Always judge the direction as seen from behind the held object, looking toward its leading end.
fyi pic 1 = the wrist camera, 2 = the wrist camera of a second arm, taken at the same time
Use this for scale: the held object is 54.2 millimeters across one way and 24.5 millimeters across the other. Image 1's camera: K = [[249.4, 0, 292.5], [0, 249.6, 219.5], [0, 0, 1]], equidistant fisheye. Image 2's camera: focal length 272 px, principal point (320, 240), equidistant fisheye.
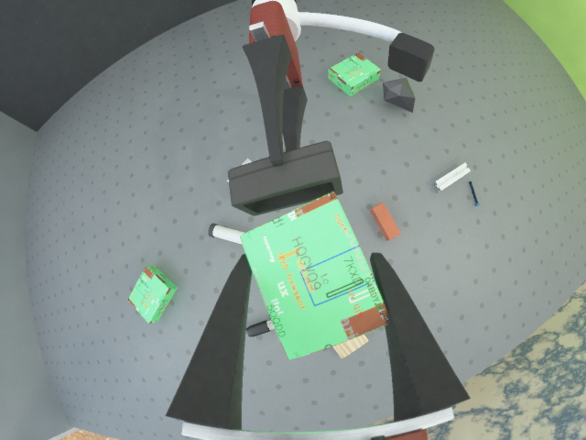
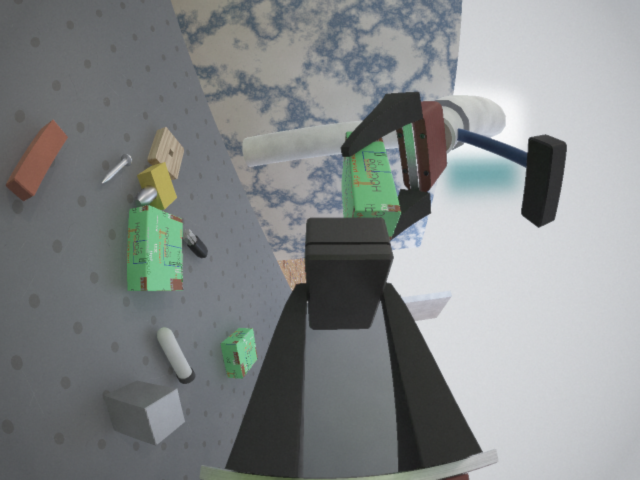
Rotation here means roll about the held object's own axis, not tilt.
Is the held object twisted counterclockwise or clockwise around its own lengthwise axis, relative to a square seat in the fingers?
Counterclockwise
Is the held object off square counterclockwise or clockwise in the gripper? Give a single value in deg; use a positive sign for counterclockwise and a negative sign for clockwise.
15.6
